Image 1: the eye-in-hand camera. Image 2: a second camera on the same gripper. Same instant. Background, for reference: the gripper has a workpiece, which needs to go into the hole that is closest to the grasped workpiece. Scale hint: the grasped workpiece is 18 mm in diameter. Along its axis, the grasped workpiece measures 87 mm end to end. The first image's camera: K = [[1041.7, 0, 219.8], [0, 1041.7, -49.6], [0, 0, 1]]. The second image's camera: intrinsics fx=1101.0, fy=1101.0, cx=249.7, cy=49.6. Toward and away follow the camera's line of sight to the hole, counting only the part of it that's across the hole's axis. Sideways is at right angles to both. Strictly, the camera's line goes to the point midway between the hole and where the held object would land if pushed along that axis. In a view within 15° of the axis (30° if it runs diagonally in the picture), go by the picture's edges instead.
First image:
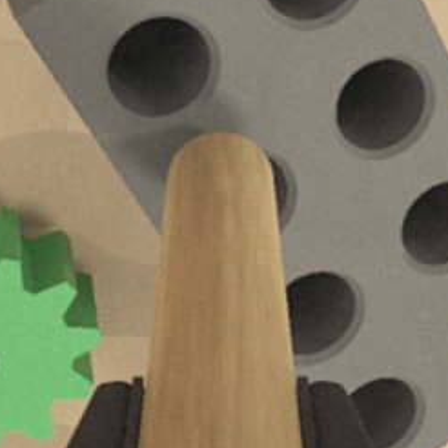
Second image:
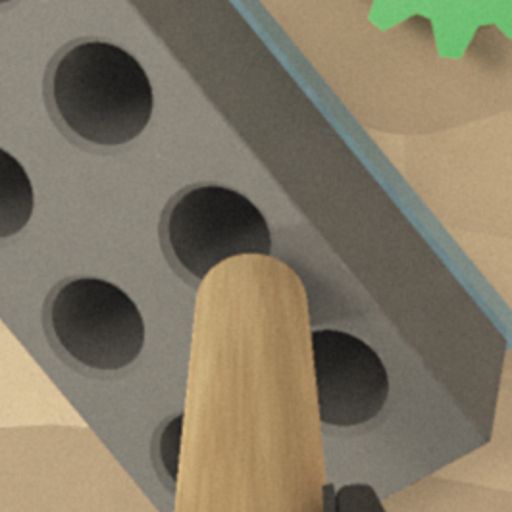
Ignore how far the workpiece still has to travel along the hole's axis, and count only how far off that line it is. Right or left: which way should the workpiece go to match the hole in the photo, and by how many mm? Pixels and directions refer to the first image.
Right, 1.0 mm

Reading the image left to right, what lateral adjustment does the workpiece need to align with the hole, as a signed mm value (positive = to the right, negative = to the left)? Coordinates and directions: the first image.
+1.0 mm

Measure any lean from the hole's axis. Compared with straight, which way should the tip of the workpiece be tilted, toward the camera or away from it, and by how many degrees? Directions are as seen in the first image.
Toward the camera, 10°

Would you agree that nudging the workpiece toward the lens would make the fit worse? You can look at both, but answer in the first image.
Yes

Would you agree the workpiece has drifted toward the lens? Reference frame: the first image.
Yes

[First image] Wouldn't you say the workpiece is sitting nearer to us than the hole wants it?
Yes

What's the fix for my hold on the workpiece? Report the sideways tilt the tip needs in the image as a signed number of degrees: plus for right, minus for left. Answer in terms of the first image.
-14°

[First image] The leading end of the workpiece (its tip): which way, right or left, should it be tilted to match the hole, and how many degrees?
Left, 14°

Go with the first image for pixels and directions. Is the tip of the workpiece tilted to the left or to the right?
The tip is tilted to the right.
